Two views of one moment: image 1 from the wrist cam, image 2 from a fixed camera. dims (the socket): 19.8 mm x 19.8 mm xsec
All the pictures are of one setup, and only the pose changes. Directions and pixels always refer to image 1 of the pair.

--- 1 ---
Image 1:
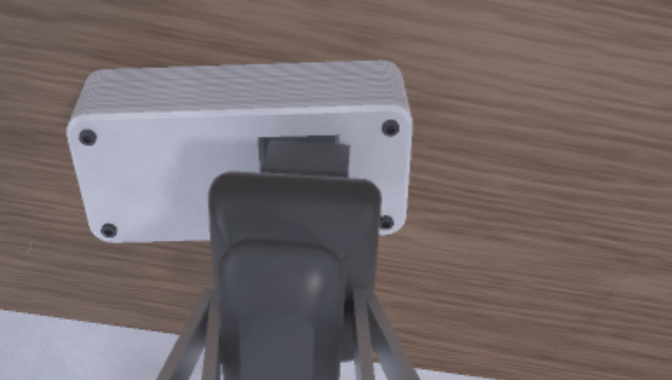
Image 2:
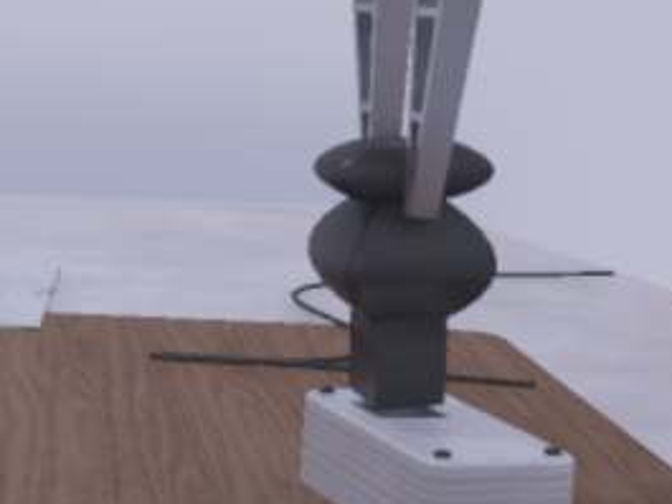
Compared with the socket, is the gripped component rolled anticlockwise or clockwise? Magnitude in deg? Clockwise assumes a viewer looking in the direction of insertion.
2° clockwise
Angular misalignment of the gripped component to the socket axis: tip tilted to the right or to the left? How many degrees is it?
6° right
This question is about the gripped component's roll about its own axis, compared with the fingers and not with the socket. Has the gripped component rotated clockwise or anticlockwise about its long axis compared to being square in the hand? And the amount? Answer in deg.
0°
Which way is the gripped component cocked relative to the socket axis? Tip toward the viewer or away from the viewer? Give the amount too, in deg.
5° away

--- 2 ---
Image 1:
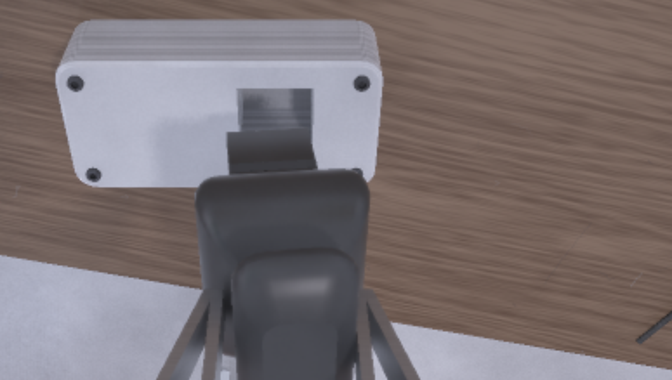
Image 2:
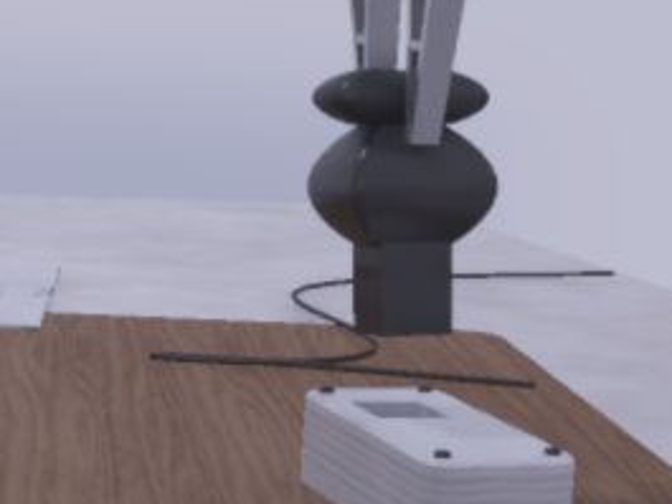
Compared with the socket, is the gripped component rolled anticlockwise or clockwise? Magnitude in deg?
0°
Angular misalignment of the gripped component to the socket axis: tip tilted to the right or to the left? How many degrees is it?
6° left
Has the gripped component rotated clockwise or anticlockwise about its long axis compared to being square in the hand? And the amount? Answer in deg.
0°
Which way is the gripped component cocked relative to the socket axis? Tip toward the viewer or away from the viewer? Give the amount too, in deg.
2° away

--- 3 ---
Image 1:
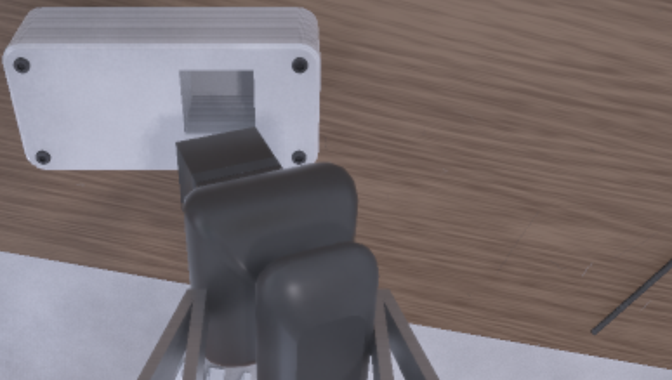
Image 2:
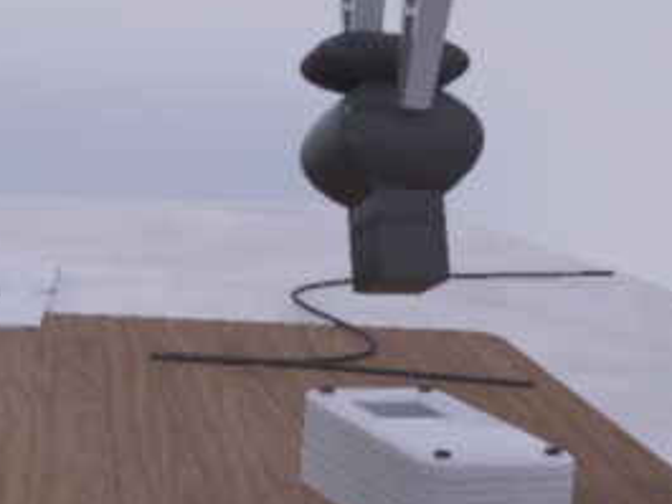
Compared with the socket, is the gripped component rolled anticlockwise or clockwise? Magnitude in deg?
1° clockwise
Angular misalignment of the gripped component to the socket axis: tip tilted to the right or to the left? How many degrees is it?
21° left
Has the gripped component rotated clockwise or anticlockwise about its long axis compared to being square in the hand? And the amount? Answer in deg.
1° clockwise
